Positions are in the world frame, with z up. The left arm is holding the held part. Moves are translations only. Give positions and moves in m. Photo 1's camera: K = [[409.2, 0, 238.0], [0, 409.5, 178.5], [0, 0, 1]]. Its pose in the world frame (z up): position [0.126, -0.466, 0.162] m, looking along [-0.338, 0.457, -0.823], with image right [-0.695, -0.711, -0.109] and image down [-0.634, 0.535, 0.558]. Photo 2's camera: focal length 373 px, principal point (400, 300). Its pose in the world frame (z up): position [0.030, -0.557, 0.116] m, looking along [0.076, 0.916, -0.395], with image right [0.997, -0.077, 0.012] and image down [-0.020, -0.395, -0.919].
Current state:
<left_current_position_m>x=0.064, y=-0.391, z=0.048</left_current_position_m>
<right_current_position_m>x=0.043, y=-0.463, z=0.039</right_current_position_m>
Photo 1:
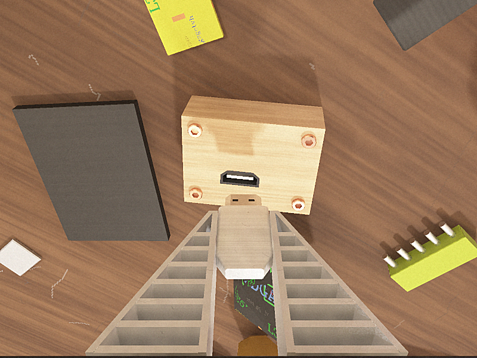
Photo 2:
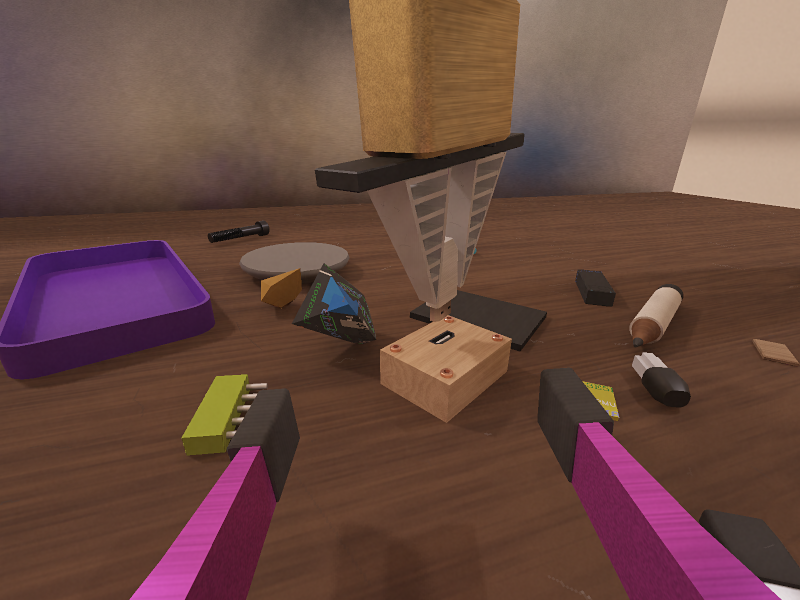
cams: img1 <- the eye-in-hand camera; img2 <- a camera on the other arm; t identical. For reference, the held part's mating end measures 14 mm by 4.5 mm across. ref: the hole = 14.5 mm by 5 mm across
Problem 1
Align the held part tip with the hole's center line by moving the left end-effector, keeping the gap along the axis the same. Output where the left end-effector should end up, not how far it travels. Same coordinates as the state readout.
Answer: x=0.066, y=-0.389, z=0.048
